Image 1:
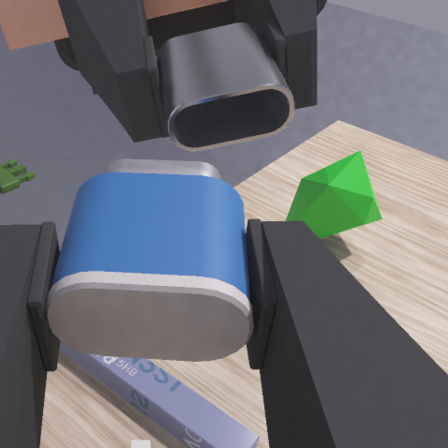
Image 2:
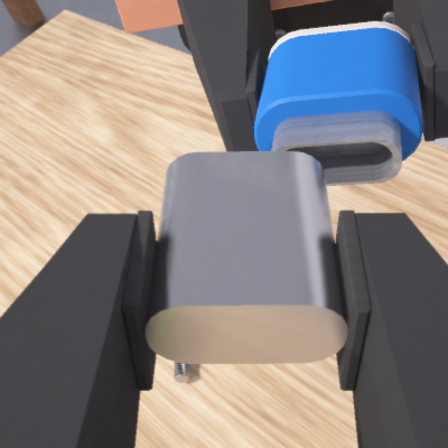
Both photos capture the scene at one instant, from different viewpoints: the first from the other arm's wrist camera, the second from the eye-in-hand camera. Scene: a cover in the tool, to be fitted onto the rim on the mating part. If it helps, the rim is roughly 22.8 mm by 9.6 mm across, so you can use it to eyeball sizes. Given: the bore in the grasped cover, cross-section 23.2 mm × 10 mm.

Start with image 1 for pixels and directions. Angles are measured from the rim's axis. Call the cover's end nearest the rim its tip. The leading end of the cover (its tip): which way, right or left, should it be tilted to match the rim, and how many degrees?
Left, 8.0°
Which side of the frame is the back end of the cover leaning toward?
Left
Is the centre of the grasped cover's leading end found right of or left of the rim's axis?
Right
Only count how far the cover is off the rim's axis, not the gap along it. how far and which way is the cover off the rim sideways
13.2 mm right
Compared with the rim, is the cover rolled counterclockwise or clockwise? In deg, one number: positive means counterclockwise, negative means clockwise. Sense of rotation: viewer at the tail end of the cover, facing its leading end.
-10.9
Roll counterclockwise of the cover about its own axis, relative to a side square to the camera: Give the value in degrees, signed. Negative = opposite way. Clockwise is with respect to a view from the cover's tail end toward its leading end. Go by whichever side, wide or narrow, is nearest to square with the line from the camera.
+9.5
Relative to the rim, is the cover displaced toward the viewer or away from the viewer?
Toward the viewer
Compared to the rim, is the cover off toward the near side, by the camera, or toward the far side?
Toward the near side, 6.5 mm.
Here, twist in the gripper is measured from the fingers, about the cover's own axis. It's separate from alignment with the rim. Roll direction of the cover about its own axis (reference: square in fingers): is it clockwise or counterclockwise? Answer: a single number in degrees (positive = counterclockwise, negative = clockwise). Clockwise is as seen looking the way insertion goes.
0.0
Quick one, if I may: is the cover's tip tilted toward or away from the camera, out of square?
Toward
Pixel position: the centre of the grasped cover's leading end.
(231, 119)
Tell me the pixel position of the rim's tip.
(161, 180)
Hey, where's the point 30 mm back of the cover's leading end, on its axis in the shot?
(209, 54)
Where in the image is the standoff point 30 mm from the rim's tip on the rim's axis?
(169, 99)
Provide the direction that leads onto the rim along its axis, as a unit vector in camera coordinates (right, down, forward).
[-0.09, 0.69, -0.72]
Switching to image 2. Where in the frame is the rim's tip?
(334, 164)
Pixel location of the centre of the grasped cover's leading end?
(245, 180)
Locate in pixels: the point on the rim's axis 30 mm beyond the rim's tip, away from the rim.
(326, 297)
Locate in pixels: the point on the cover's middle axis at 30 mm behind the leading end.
(246, 335)
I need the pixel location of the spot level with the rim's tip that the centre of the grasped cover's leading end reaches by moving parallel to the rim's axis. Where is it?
(254, 138)
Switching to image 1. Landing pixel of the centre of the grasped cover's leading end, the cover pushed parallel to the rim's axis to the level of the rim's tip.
(232, 153)
